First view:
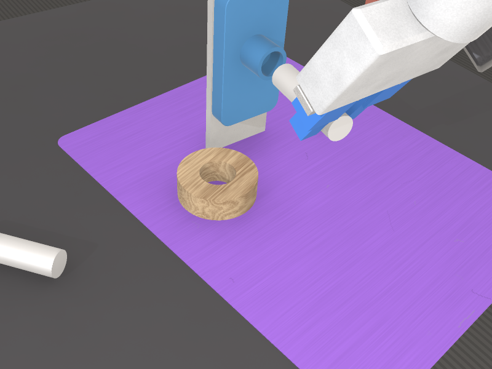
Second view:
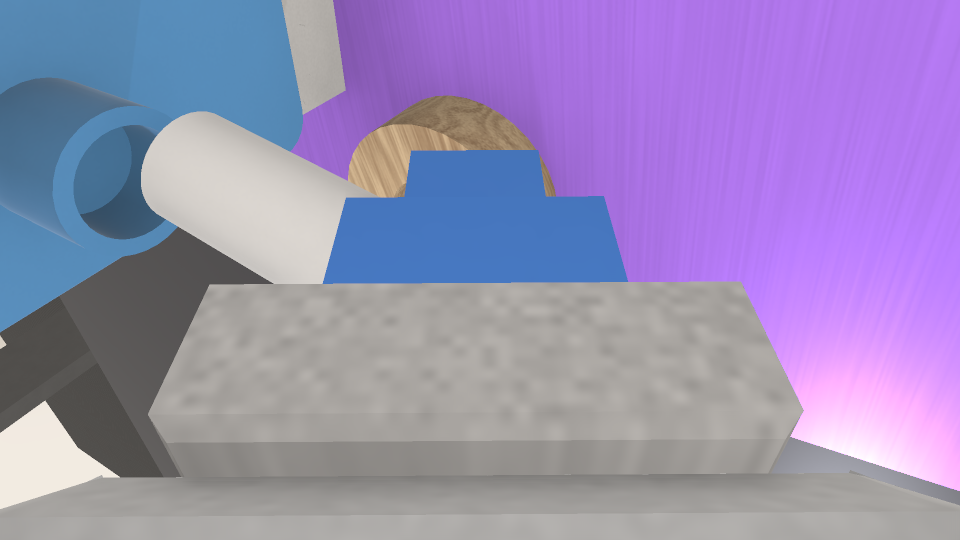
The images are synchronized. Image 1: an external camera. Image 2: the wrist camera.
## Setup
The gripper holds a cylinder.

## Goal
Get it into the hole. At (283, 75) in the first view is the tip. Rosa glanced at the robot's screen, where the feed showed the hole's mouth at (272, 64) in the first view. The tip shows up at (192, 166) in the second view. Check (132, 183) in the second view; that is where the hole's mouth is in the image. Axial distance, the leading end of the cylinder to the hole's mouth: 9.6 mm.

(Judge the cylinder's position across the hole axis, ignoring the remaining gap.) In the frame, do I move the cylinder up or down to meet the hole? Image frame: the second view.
down
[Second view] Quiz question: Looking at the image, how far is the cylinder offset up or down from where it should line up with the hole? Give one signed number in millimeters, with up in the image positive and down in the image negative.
+6.3 mm
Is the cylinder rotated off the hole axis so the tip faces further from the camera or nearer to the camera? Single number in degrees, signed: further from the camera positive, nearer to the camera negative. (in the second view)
-5
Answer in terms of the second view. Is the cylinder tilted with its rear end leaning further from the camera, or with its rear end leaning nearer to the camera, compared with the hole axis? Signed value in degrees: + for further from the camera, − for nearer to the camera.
5
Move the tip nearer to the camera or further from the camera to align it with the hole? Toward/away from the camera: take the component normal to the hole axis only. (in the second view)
nearer
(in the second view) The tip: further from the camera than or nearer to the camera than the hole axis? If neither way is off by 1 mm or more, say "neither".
further
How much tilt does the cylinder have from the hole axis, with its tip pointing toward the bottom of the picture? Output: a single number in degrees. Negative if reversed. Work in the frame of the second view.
-6
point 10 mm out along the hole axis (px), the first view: (281, 70)
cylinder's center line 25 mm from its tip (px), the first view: (302, 92)
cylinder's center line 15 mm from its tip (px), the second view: (260, 204)
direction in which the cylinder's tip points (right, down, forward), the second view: [-0.84, -0.44, 0.31]
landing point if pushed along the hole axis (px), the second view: (153, 152)
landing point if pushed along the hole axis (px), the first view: (275, 69)
